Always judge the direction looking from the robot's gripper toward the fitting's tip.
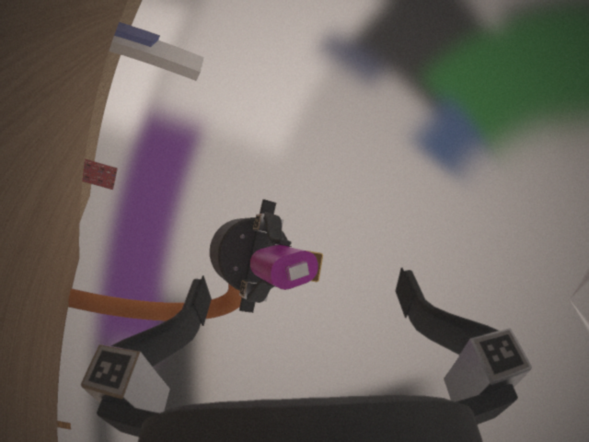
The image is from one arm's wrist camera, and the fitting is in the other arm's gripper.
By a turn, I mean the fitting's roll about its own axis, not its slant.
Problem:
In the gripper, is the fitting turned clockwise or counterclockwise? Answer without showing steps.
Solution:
clockwise
